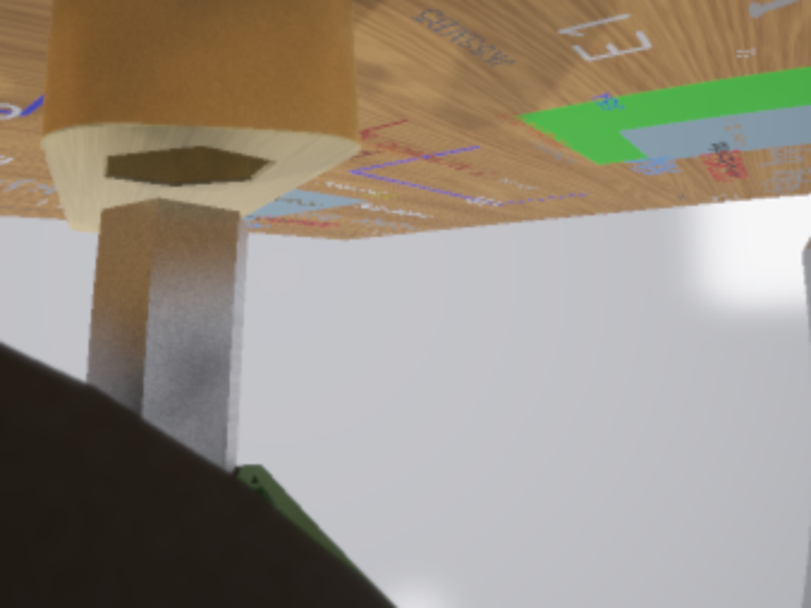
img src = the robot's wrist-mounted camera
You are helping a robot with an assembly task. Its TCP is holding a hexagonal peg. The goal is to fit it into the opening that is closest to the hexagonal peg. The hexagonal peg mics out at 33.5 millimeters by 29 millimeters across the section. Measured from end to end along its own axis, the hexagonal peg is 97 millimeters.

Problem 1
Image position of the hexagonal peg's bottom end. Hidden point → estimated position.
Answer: (177, 221)
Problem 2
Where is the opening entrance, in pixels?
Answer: (185, 169)
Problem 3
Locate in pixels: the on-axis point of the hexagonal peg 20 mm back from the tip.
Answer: (170, 313)
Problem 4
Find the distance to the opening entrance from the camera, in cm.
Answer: 12.1 cm
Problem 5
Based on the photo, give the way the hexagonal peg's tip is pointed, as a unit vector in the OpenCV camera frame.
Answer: [0.04, -0.98, 0.18]
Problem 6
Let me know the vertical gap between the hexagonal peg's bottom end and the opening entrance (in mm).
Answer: 8.7
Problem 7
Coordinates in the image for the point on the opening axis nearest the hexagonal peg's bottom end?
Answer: (185, 212)
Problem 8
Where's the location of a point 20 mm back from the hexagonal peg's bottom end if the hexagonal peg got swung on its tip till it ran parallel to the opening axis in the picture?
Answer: (178, 314)
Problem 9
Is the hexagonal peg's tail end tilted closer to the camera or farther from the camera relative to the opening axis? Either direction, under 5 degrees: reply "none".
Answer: closer
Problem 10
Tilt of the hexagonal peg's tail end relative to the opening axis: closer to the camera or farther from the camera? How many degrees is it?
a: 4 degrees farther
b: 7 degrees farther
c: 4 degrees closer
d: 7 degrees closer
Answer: d
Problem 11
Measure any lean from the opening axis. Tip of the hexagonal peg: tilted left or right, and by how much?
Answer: Right by 5°
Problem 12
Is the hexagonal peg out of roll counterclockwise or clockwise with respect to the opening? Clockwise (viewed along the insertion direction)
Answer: counterclockwise
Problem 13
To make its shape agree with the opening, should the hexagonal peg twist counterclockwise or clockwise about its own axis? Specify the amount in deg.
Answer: 21 degrees clockwise
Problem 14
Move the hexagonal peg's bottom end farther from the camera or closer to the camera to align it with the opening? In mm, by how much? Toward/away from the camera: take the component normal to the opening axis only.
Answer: 12.0 mm closer
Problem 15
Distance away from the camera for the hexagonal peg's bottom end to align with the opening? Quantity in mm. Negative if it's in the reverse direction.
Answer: -12.0
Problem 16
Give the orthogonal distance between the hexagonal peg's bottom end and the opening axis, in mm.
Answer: 12.2
